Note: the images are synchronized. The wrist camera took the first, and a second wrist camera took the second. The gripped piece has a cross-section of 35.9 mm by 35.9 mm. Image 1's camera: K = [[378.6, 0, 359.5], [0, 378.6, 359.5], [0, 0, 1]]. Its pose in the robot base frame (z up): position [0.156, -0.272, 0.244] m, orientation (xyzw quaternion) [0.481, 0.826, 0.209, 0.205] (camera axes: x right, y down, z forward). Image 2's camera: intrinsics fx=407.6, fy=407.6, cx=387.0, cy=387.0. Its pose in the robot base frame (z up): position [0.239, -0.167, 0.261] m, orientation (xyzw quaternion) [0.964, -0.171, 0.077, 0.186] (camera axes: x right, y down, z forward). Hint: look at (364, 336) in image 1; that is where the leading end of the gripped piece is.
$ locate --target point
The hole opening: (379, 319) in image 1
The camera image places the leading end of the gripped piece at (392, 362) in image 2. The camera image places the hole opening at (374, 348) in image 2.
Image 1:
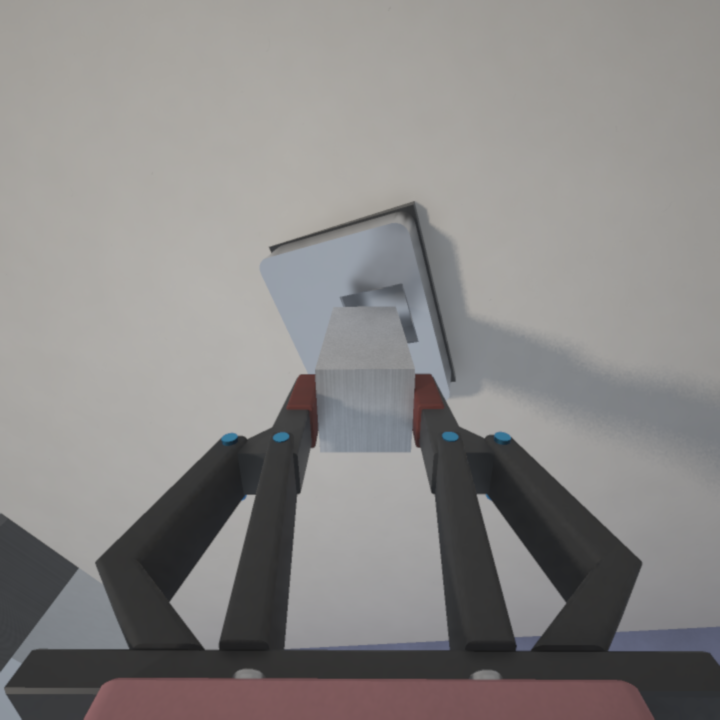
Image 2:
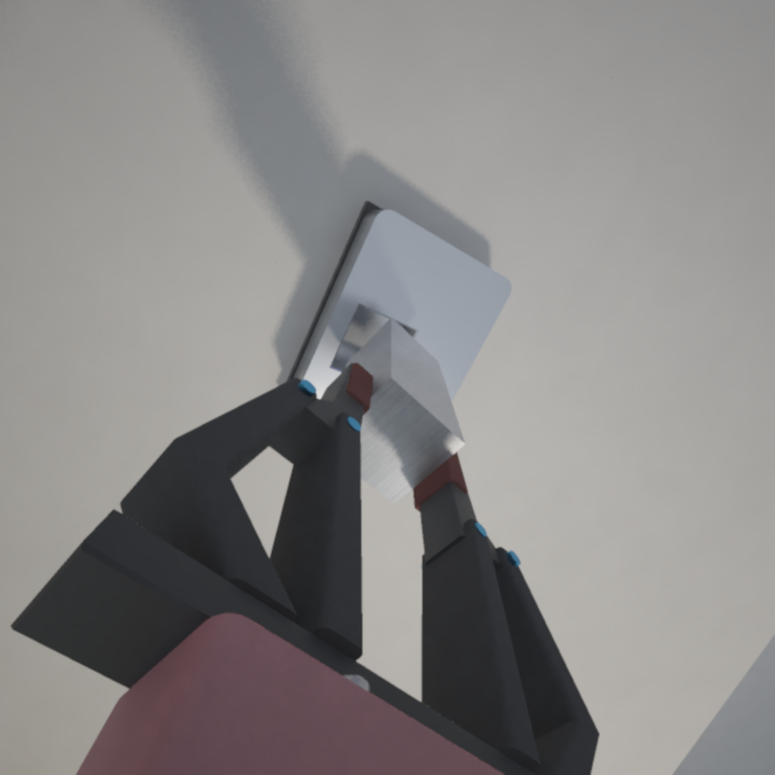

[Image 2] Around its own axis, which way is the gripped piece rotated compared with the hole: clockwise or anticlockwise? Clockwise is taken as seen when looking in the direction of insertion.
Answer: clockwise
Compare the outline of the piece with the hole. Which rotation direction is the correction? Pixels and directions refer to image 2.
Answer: Counterclockwise
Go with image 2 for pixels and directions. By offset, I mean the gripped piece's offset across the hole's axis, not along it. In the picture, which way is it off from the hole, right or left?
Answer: right
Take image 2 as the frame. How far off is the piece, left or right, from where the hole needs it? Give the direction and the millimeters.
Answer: 4.7 mm right
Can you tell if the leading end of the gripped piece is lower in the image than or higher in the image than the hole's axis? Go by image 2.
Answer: lower
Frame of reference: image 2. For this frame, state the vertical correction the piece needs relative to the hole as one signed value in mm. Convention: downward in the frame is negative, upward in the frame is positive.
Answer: +2.7 mm
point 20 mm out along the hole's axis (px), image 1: (373, 335)
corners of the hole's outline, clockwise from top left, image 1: (341, 298), (401, 285), (416, 340), (360, 349)
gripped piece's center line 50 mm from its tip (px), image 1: (365, 370)
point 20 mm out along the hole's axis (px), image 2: (384, 359)
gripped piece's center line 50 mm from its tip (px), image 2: (392, 399)
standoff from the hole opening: 19.2 mm
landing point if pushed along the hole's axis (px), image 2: (382, 352)
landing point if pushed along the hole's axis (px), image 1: (371, 320)
